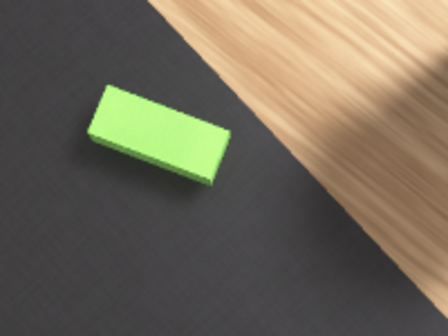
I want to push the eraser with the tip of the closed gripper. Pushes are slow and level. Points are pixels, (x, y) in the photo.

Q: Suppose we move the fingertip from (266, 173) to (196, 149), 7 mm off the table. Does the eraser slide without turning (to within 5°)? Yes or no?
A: Yes
